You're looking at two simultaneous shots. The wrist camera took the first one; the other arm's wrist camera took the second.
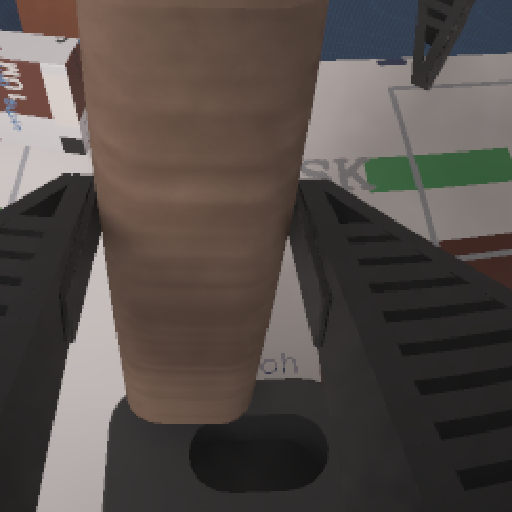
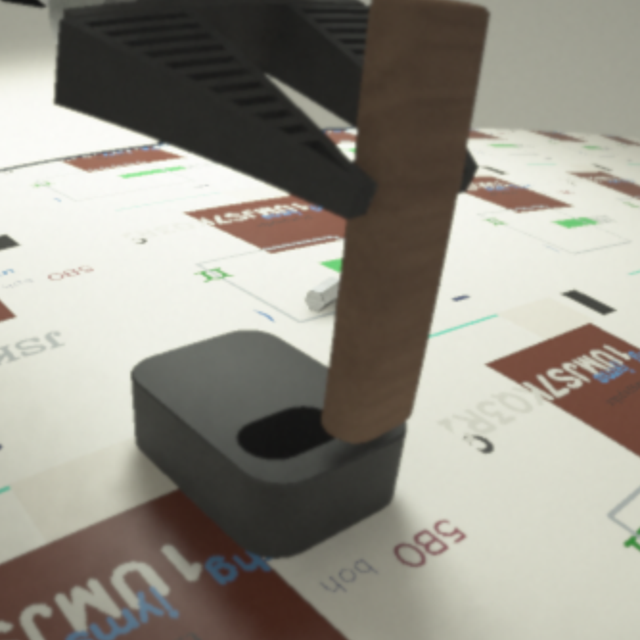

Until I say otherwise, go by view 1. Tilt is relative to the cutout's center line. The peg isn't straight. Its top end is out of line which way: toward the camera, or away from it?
away
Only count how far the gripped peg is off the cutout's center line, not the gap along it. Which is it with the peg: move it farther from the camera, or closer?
Move it closer to the camera, 13 mm.
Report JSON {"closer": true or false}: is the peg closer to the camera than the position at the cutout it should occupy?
{"closer": false}
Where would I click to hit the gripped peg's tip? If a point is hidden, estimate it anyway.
[188, 395]
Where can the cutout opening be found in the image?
[259, 452]
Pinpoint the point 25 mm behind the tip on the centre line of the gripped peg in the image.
[190, 343]
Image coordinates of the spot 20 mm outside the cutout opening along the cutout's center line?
[263, 428]
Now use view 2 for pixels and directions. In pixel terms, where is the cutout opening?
[290, 431]
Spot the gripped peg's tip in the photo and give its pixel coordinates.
[367, 417]
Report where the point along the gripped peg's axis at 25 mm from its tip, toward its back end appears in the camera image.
[382, 334]
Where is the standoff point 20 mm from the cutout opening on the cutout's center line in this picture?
[295, 363]
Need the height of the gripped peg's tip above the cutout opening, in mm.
6
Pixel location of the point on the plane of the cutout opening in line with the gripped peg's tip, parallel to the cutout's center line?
[364, 436]
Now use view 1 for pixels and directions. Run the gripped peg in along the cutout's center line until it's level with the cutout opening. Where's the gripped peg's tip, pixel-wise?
[190, 403]
